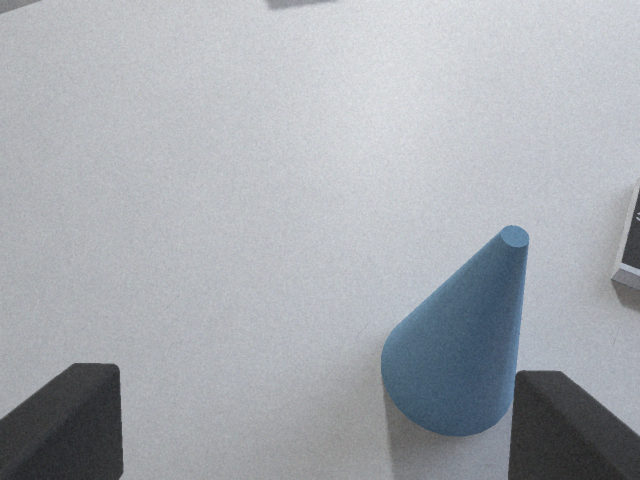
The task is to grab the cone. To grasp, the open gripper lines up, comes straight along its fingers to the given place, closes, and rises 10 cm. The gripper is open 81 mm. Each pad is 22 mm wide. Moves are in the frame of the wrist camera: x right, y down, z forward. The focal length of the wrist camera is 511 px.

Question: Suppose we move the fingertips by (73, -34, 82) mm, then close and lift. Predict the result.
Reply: It's held firmly, and lifts cleanly.

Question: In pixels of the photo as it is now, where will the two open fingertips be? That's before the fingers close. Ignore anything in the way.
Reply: (405, 249) and (625, 253)

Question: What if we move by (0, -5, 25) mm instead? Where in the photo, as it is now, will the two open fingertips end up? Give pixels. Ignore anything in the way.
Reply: (160, 367) and (474, 372)

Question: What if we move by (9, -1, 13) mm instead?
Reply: (181, 398) and (528, 404)

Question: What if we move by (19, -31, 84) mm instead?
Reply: (259, 256) and (477, 260)

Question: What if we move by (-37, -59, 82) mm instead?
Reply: (108, 182) and (328, 186)
